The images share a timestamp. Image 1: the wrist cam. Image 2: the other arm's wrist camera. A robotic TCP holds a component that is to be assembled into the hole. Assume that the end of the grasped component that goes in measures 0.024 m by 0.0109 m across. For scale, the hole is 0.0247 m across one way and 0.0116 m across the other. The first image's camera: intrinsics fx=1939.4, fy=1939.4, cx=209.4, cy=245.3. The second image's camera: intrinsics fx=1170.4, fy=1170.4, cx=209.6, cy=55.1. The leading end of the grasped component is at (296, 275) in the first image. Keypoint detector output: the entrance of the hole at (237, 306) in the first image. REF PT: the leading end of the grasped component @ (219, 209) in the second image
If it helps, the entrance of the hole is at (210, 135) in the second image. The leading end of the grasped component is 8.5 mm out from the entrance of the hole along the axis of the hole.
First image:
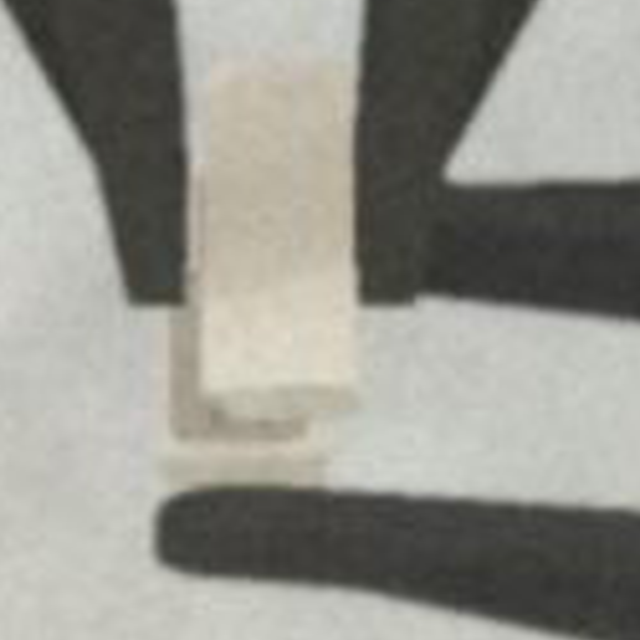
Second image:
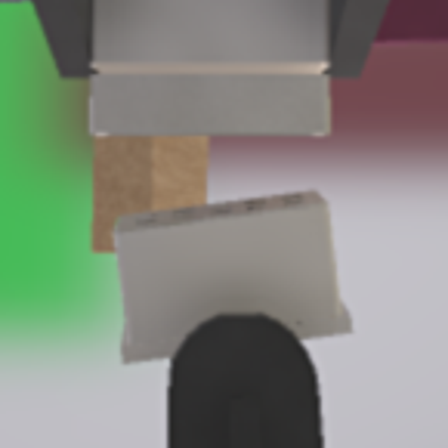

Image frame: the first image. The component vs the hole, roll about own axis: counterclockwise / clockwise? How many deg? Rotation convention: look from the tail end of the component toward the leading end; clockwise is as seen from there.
Clockwise, 1°
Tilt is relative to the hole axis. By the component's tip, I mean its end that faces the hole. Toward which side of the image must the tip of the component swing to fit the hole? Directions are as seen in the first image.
Left
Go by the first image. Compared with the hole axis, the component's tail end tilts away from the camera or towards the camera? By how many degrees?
Towards, 7°
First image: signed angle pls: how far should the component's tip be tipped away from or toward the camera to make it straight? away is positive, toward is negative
-7°
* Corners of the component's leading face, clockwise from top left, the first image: (230, 141), (359, 134), (367, 416), (231, 421)
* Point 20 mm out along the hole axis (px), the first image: (230, 202)
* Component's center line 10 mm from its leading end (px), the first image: (283, 237)
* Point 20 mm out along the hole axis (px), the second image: (210, 305)
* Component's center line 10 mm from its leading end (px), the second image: (230, 295)
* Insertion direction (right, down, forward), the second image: [0.00, -1.00, 0.08]
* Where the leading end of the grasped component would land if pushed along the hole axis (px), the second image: (219, 134)
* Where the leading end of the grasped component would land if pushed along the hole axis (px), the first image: (296, 316)
